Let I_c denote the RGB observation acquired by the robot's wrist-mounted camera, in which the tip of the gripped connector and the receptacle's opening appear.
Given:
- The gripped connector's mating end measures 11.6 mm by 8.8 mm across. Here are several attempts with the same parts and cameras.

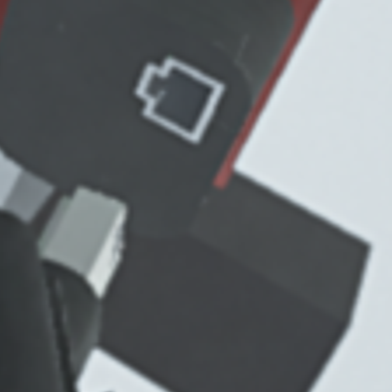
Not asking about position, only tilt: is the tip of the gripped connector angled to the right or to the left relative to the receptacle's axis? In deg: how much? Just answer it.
3 degrees left
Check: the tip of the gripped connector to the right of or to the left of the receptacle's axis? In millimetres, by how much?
1.4 mm left
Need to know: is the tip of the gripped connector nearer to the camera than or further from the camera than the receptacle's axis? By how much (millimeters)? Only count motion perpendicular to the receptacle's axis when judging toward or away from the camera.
1.0 mm further
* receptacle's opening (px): (182, 100)
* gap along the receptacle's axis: 26.9 mm

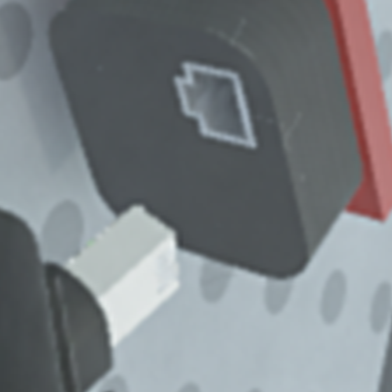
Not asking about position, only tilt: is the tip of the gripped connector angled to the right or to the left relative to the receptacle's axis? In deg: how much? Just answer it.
10 degrees right
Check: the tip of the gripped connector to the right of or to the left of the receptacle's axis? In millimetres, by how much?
5.0 mm right
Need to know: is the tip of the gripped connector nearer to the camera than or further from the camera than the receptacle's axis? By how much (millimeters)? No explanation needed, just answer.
4.2 mm nearer
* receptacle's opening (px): (219, 104)
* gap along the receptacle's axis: 29.6 mm

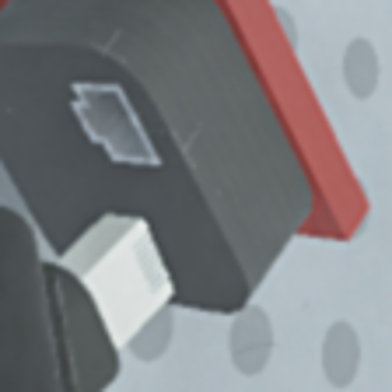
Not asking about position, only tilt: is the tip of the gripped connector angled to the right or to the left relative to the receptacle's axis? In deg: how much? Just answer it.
6 degrees right
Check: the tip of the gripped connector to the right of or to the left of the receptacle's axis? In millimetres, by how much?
13.3 mm right
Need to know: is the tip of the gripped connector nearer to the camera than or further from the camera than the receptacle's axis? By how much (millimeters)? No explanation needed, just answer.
4.3 mm further
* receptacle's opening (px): (116, 123)
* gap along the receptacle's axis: 11.3 mm
